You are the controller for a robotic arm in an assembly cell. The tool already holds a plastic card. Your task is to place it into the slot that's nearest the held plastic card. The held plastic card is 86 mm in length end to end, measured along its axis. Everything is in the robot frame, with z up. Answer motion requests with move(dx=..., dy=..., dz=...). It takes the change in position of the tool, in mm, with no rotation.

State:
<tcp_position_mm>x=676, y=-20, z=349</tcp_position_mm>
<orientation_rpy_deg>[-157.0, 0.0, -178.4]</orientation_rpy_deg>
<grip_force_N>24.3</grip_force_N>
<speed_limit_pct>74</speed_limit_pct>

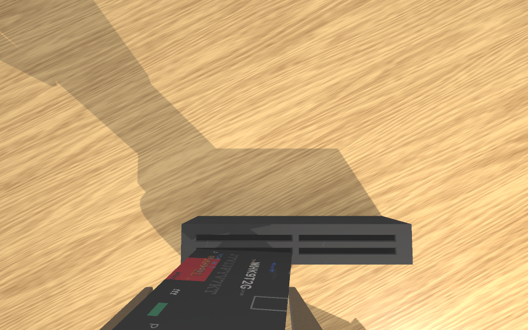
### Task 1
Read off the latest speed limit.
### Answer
74%
